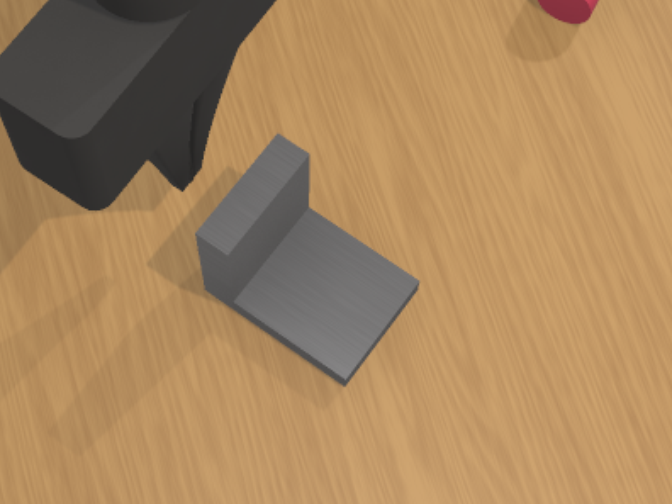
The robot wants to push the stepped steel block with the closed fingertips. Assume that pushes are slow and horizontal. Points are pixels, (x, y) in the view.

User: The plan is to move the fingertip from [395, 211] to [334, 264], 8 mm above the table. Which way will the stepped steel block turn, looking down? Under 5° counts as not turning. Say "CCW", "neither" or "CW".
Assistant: CW
